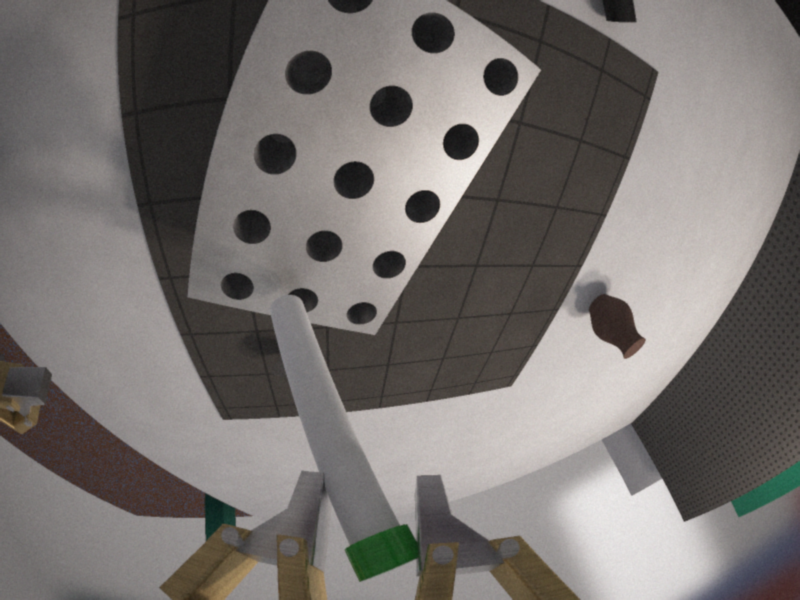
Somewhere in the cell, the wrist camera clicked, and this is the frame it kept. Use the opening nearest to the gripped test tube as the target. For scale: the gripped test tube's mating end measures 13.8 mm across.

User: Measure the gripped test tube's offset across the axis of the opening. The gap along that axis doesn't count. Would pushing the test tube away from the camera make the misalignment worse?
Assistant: No

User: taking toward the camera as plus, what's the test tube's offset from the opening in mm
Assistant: +5.7 mm

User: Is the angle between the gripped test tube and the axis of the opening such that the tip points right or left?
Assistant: Left

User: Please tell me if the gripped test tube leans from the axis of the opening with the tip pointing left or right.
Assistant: Left
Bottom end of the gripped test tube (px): (286, 307)
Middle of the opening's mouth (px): (301, 301)
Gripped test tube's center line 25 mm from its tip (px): (300, 352)
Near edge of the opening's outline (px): (302, 288)
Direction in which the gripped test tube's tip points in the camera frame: [-0.43, -0.61, 0.66]
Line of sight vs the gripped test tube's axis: 41°
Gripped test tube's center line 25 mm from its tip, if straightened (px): (286, 355)
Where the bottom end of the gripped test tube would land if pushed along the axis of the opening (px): (286, 290)
